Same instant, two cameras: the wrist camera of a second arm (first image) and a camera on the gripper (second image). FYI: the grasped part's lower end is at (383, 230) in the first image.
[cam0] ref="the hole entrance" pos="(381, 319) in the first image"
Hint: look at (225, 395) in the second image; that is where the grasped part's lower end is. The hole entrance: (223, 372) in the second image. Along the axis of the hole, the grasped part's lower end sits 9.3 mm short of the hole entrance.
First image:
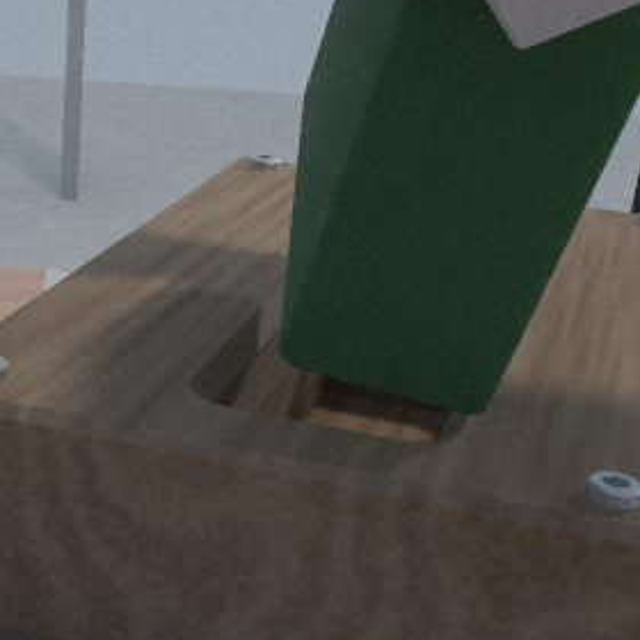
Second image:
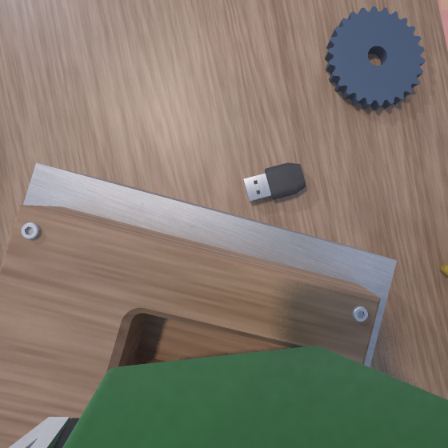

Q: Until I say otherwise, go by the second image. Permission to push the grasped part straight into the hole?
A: No. Swing the grasped part's back end 13° to the left and 13° away from the viewer, pivoting on its leading end. Turn it 14° clockwise, as seen from its back end. Shift the grasped part 1 mm to the left and 1 mm toward the viewer. Then guide it straight in.
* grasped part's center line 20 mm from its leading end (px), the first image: (459, 34)
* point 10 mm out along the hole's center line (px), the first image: (395, 220)
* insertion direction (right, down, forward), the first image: [-0.07, 0.90, 0.43]
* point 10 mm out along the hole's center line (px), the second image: (220, 392)
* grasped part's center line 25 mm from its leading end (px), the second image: (252, 442)
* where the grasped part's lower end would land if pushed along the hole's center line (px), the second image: (228, 376)
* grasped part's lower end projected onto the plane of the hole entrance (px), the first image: (371, 322)
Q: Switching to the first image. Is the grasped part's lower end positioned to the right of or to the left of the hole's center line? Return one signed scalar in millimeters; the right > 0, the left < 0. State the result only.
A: -1
